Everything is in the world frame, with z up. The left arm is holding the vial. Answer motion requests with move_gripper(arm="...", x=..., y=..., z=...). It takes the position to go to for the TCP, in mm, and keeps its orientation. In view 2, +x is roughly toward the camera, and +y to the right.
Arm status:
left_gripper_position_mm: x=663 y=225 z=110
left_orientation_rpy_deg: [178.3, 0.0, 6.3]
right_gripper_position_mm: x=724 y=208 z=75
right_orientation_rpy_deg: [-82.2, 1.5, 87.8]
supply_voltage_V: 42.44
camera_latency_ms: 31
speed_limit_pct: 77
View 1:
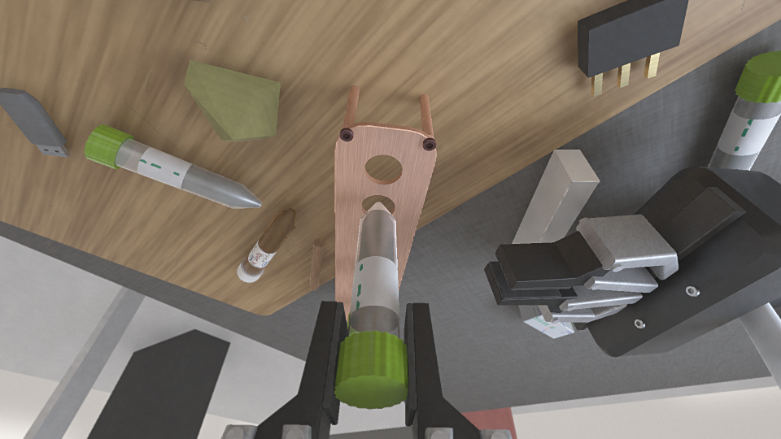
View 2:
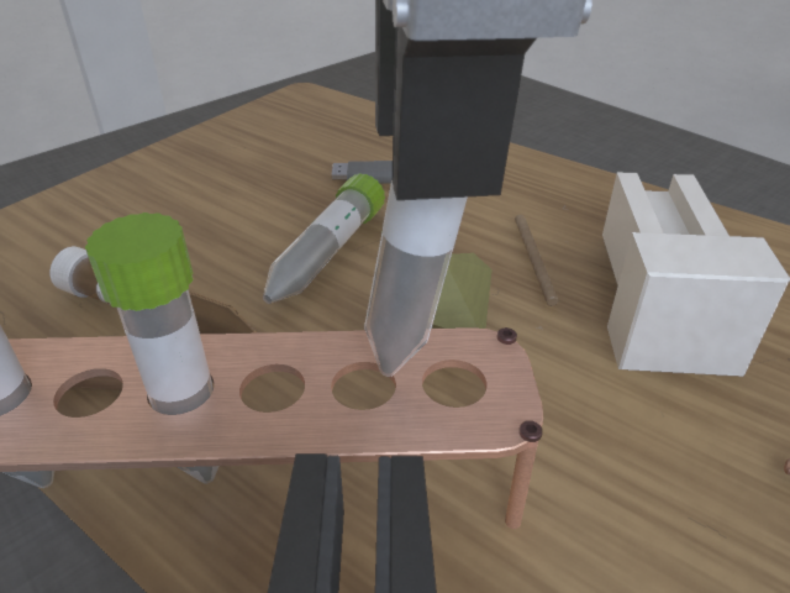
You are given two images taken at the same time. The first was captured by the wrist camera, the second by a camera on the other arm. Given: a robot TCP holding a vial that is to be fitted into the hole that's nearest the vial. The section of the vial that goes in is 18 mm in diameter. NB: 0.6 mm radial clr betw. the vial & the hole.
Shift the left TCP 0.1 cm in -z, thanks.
move_gripper(arm="left", x=663, y=225, z=109)
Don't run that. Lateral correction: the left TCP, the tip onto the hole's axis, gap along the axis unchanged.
move_gripper(arm="left", x=663, y=218, z=110)
